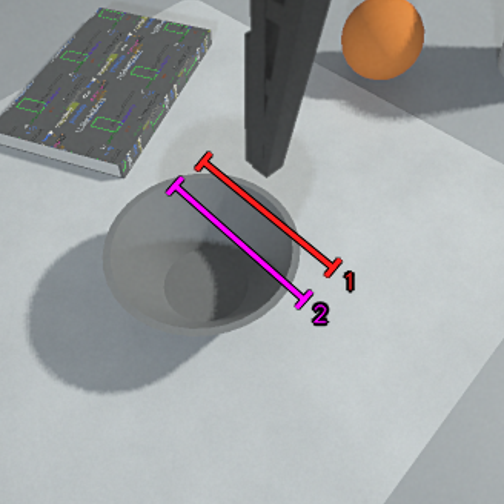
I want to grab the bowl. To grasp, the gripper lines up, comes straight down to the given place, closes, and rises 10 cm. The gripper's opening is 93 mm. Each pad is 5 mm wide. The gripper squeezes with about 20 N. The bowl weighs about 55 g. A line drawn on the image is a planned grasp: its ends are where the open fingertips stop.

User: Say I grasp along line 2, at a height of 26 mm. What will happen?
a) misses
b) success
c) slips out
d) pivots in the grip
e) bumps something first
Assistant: b
